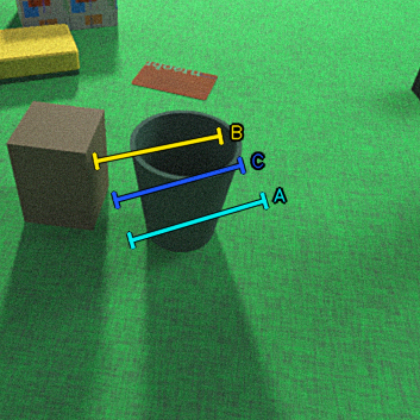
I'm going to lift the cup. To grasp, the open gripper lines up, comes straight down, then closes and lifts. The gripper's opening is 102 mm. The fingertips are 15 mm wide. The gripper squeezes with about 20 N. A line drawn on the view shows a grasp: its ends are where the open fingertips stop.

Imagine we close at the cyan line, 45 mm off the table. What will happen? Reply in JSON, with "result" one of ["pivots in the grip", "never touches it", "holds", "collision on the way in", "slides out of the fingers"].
{"result": "slides out of the fingers"}
